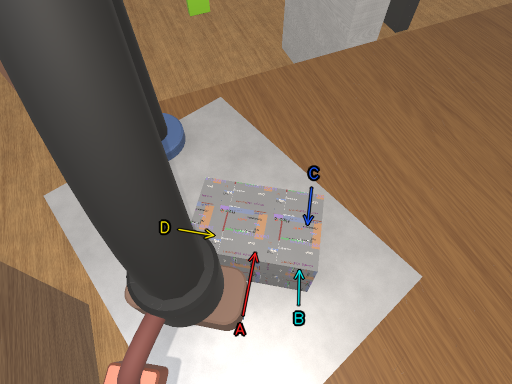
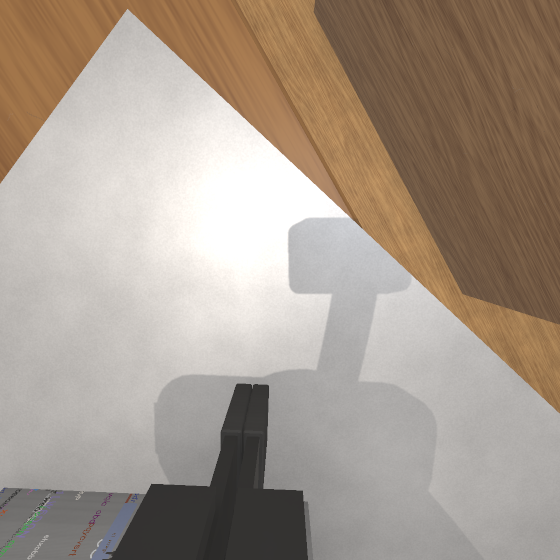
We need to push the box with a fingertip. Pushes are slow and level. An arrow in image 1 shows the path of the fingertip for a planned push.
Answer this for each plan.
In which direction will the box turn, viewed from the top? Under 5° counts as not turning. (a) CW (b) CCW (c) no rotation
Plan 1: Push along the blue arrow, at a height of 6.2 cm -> a
